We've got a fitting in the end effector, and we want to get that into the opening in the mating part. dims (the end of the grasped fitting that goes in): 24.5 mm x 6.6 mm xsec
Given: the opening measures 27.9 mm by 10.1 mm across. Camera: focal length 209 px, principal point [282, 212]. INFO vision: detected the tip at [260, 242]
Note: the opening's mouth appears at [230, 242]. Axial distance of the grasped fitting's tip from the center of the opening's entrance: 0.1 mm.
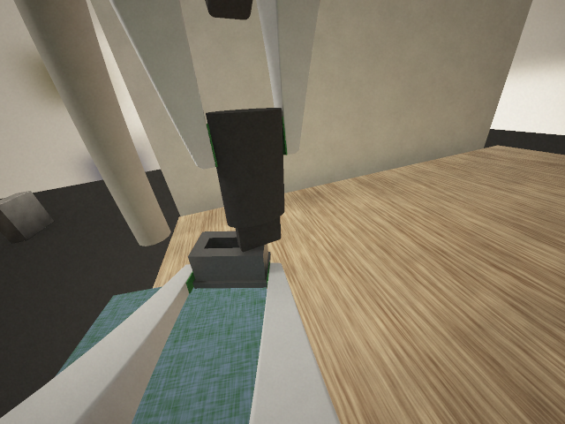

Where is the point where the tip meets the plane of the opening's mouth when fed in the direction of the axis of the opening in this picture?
[260, 242]

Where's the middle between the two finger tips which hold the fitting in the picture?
[251, 160]

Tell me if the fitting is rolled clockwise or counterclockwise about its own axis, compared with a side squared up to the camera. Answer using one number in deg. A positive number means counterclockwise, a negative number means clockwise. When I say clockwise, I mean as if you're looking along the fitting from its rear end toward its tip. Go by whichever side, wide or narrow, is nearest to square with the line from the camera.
+18.4

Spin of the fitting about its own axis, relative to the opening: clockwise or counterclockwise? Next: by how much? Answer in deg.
counterclockwise, 28.2°

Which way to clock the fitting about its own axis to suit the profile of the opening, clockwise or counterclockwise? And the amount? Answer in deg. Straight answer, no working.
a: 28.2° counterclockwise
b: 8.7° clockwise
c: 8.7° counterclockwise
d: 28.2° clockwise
d

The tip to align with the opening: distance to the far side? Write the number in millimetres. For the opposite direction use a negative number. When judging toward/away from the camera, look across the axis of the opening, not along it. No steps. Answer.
+5

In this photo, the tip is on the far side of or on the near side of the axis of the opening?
near side

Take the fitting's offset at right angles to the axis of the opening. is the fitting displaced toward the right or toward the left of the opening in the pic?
toward the right

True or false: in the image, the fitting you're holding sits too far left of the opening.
False

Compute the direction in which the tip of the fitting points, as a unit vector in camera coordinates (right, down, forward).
[0.03, 0.86, 0.50]

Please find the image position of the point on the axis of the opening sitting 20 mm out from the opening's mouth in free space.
[224, 213]

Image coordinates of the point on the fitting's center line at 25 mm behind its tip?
[256, 205]

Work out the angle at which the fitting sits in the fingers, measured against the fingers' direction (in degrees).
10.8°
